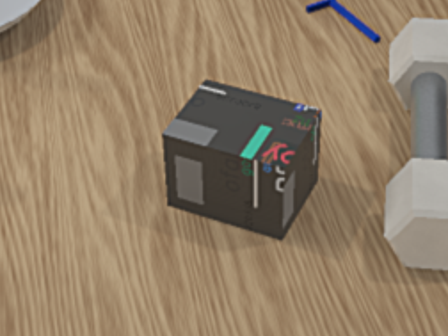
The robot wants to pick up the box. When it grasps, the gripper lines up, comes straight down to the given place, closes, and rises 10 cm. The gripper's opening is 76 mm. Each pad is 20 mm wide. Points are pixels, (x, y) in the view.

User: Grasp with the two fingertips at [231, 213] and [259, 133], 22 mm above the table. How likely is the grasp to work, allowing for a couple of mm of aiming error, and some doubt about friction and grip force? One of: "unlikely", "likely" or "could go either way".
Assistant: likely
